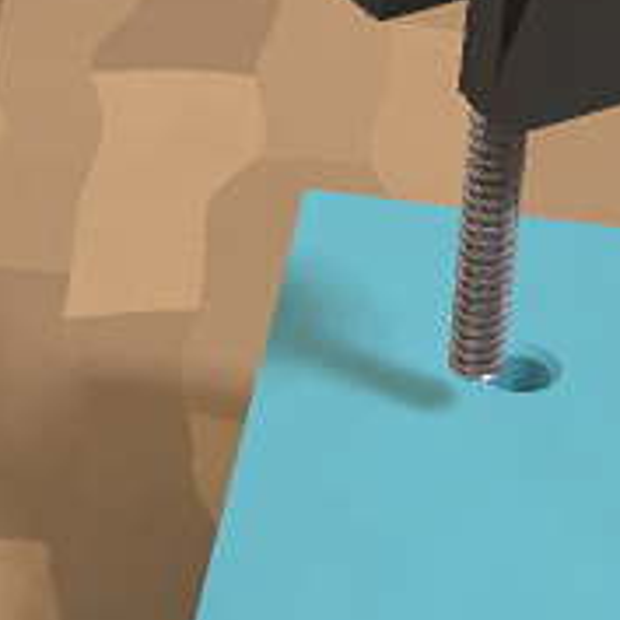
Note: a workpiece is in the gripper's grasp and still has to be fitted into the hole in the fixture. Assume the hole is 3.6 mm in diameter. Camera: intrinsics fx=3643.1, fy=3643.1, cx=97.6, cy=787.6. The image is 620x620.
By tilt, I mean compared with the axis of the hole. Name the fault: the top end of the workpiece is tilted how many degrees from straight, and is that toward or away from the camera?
3 degrees toward the camera

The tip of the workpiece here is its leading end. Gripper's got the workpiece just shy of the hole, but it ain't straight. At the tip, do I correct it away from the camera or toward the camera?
Toward

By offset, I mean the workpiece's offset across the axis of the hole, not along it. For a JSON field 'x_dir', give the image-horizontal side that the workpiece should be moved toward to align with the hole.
right

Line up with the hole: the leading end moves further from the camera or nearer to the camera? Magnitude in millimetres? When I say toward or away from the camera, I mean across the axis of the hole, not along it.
4.5 mm further

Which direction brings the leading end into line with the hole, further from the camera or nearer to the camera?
Further
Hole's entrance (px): (518, 366)
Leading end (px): (475, 366)
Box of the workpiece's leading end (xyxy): [448, 349, 503, 384]
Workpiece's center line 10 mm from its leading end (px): (490, 209)
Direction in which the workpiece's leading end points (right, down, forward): [0.00, 0.70, 0.71]
